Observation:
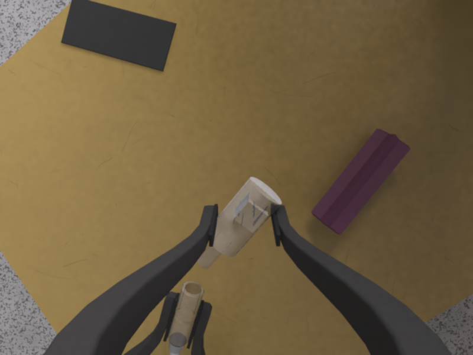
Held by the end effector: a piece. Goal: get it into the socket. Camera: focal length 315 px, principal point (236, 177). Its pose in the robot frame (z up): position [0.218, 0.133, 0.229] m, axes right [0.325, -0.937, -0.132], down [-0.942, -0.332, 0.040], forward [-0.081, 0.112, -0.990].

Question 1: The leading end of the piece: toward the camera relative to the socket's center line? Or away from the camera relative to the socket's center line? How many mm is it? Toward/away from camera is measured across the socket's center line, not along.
away, 0.8 mm
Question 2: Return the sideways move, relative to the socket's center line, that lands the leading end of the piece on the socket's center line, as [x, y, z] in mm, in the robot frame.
[-0.3, 0.9, 1.0]
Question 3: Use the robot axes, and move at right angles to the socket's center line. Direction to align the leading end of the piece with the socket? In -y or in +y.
+y
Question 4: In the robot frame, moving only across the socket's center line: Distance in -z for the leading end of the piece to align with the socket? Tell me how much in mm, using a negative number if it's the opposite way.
-1.0
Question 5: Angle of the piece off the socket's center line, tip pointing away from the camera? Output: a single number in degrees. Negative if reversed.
-2
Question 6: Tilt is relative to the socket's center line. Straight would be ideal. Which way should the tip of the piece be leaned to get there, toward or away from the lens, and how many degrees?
Away from the lens, 2°
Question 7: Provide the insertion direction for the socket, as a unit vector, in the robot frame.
[-0.97, 0.00, -0.25]
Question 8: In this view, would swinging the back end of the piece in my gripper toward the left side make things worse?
No
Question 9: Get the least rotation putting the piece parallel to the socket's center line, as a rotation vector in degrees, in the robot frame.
[-5, -5, 20]
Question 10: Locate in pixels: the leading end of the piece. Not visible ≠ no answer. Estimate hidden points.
(203, 263)
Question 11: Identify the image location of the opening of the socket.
(193, 288)
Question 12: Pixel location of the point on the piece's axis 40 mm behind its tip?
(260, 196)
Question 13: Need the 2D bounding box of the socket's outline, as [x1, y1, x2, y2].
[185, 282, 201, 294]
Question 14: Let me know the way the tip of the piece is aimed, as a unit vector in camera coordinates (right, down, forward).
[-0.61, 0.75, 0.27]
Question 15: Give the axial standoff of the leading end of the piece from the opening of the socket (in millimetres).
13.7 mm
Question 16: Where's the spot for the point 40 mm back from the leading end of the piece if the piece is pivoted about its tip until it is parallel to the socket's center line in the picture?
(228, 181)
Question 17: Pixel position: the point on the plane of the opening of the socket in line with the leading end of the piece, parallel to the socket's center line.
(195, 287)
